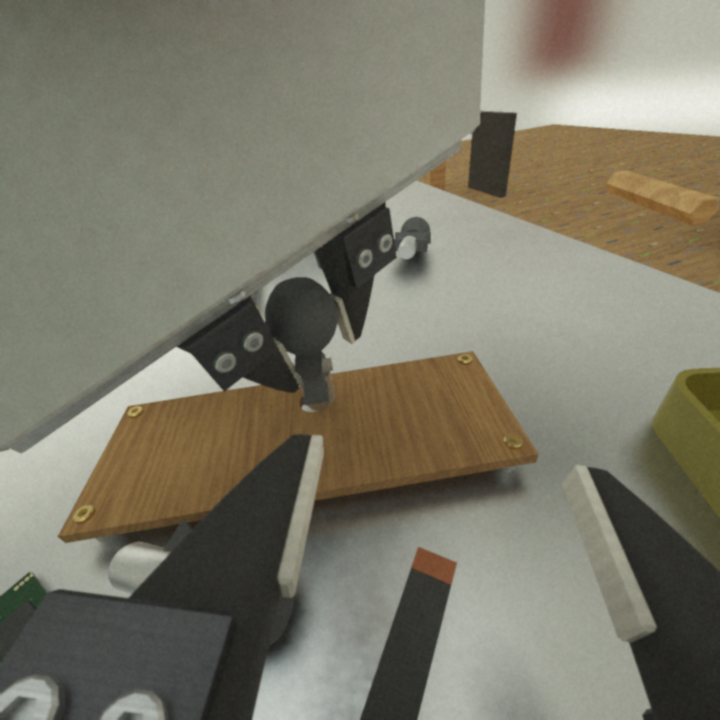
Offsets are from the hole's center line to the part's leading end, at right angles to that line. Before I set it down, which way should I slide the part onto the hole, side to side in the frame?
Left

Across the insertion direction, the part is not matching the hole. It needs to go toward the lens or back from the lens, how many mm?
Back from the lens, 3.5 mm.
